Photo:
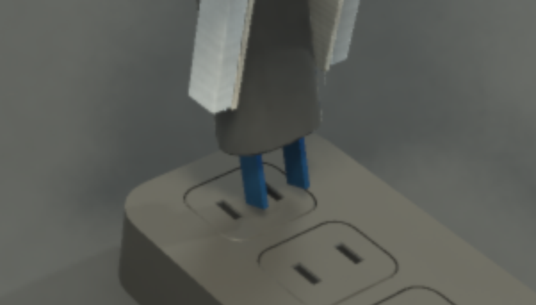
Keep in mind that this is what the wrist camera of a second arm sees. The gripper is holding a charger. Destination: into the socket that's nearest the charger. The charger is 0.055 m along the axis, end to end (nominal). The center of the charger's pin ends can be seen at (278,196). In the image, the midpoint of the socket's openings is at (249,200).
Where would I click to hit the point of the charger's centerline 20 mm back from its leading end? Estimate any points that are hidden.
(267,116)
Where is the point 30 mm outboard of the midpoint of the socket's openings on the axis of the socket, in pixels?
(268,94)
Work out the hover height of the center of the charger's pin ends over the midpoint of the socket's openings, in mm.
2.4
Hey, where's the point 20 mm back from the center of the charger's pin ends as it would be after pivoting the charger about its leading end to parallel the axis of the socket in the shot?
(291,126)
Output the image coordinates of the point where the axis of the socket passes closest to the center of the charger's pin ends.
(251,192)
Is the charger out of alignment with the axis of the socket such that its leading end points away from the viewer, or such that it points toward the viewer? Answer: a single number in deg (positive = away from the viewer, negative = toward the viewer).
-14
